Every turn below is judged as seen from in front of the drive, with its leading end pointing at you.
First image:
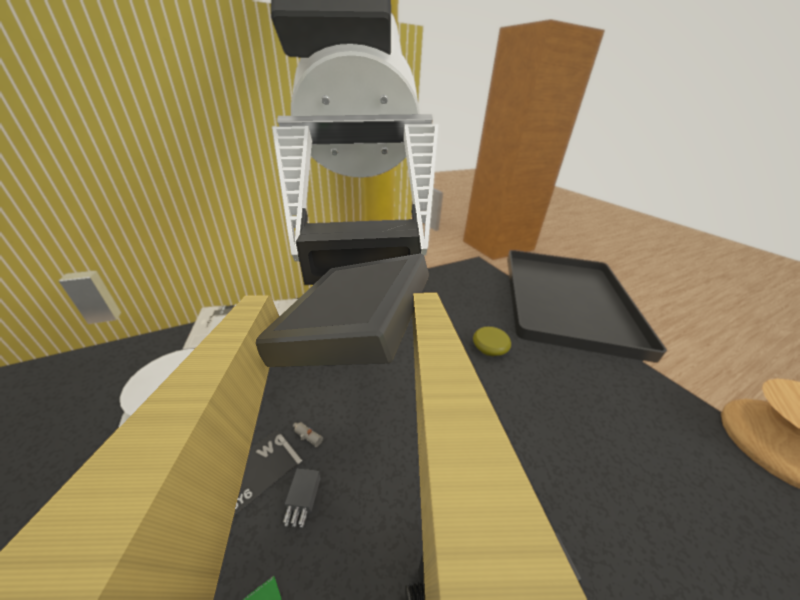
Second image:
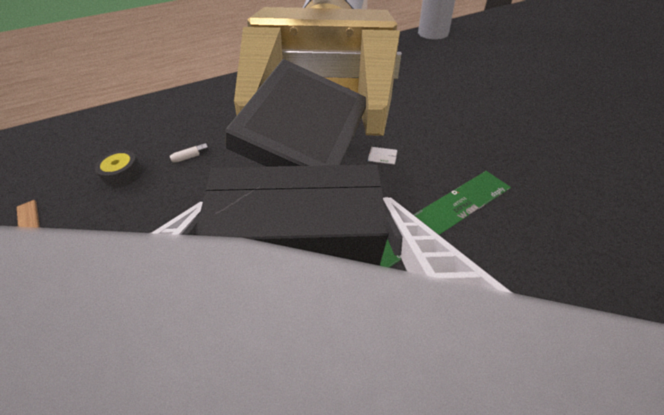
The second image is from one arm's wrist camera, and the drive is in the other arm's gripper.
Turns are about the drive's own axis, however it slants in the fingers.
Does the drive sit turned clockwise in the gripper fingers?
Yes
